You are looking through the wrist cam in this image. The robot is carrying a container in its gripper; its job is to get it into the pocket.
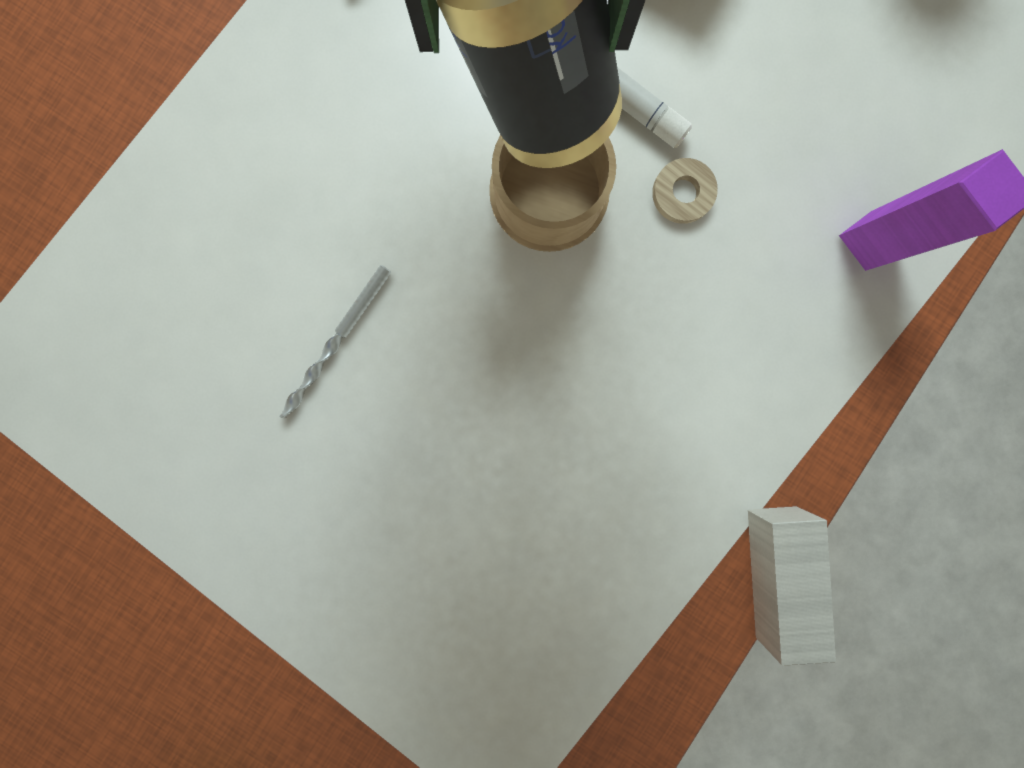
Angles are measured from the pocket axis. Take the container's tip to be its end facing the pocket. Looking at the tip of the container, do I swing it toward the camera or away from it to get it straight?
Away
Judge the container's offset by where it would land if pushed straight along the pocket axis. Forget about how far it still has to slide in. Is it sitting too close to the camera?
No
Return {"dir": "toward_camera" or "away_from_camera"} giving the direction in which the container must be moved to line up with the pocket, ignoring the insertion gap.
{"dir": "toward_camera"}
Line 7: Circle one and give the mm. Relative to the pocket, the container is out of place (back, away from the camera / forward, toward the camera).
Back, away from the camera, 5.5 mm
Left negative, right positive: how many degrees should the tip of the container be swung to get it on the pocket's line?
-21°
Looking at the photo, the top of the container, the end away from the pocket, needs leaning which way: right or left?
right
